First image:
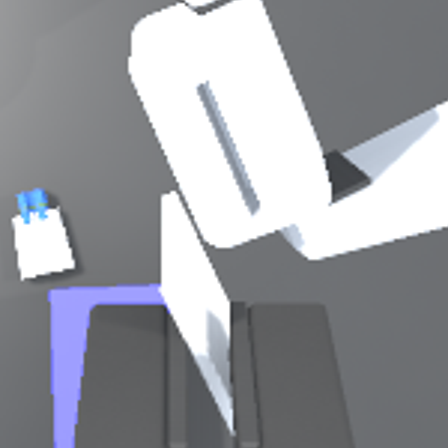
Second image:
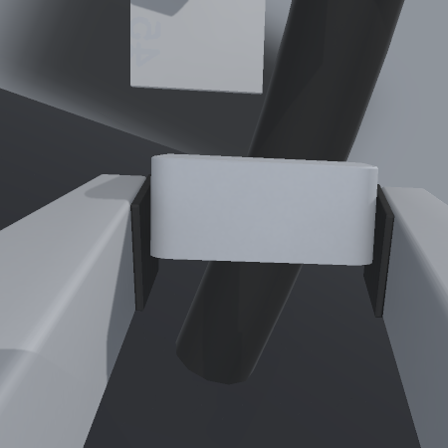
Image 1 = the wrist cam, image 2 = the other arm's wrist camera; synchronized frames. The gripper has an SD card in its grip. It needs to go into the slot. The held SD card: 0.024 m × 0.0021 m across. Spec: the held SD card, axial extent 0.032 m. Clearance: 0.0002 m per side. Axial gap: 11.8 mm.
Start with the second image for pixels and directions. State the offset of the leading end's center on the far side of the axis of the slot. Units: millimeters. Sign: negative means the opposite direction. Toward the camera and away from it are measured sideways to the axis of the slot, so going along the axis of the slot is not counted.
10.1
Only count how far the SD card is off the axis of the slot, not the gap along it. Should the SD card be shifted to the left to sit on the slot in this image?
No
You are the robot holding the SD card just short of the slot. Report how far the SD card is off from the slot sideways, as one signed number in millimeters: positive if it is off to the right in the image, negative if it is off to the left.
-9.9 mm
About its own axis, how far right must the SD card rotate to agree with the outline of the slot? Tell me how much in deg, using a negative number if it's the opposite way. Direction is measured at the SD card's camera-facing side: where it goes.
-1
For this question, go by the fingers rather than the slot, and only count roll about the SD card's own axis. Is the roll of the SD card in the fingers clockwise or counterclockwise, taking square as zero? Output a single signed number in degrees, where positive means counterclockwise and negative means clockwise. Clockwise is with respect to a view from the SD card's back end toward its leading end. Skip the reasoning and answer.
24
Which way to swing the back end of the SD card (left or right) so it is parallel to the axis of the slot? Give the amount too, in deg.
0°
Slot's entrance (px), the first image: (229, 150)
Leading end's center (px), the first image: (200, 259)
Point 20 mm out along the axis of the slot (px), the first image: (234, 200)
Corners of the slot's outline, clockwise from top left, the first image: (193, 86), (208, 80), (264, 212), (250, 218)
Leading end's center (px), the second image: (197, 90)
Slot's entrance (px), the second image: (251, 159)
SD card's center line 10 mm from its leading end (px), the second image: (198, 34)
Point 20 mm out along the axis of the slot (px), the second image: (254, 41)
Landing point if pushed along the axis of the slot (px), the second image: (196, 154)
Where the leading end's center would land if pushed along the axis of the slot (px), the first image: (199, 227)
